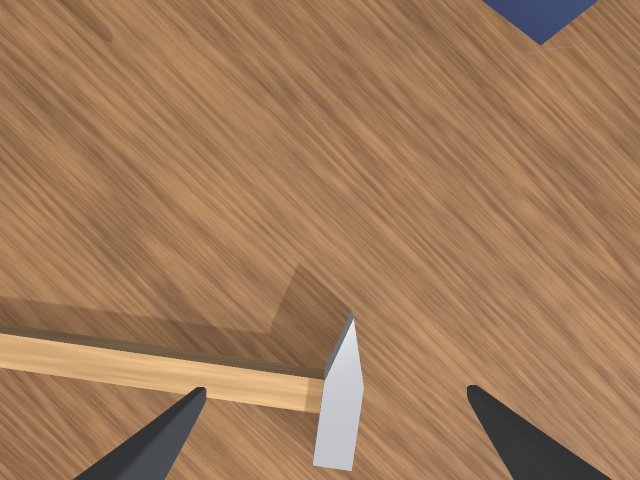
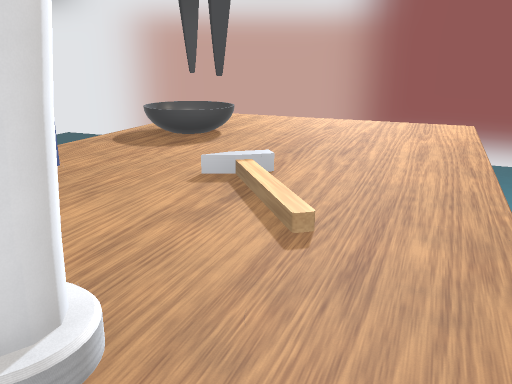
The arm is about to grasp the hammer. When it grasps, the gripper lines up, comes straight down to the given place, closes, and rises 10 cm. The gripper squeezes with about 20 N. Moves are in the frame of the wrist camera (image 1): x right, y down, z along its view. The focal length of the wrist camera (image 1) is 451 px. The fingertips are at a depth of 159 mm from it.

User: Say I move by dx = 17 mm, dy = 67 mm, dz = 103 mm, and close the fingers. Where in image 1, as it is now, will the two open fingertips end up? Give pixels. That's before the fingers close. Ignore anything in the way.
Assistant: (279, 448) and (437, 448)

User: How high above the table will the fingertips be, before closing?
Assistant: 16 mm

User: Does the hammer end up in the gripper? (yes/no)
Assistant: yes

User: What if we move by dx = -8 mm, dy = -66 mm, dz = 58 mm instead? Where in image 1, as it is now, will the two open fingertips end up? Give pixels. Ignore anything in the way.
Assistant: (220, 216) and (411, 213)

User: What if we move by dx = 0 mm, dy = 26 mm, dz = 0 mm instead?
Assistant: (206, 466) and (466, 465)

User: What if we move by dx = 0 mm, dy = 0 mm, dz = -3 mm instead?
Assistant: (204, 397) and (470, 395)
